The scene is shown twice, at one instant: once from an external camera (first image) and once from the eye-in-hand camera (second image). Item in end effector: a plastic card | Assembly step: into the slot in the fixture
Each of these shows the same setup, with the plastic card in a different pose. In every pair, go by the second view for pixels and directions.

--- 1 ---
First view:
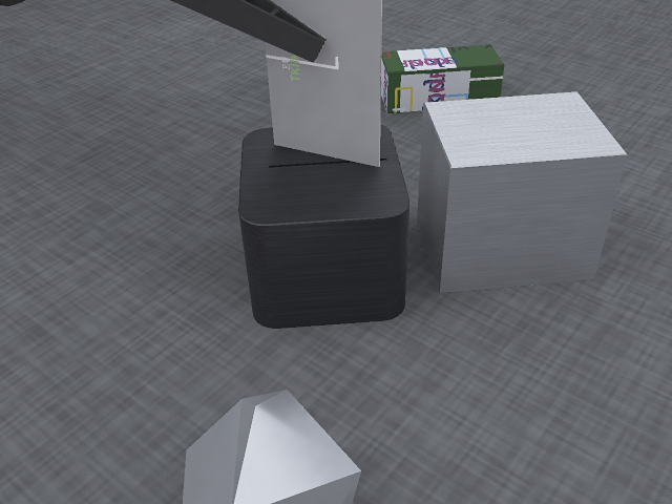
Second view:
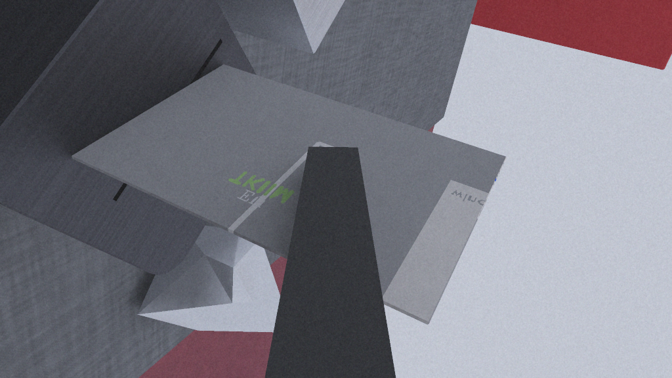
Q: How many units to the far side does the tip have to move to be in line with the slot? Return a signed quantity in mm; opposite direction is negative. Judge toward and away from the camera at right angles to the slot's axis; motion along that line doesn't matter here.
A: 6.3

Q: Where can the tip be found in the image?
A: x=158, y=104

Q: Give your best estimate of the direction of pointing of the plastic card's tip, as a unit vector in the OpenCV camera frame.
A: [-0.88, -0.35, 0.33]

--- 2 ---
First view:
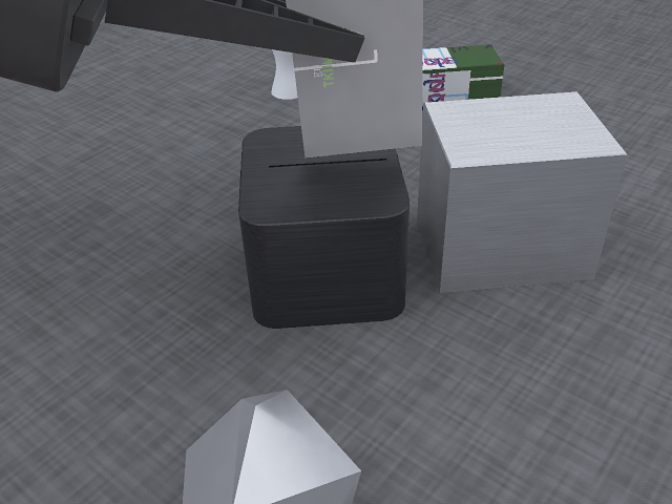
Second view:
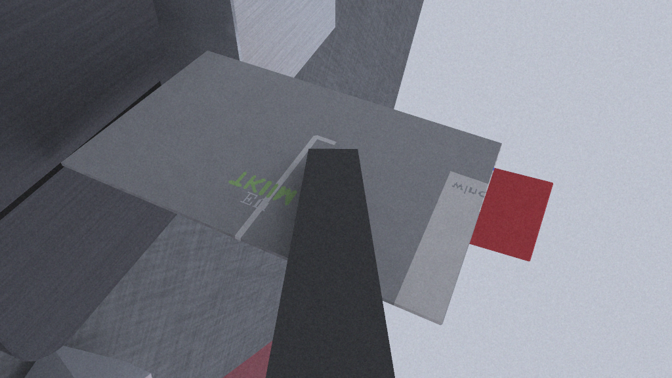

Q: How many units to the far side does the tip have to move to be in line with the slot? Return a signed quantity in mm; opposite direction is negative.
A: -10.0

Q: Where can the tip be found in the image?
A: x=144, y=99

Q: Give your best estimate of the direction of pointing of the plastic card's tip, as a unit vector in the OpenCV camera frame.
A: [-0.91, -0.34, 0.25]
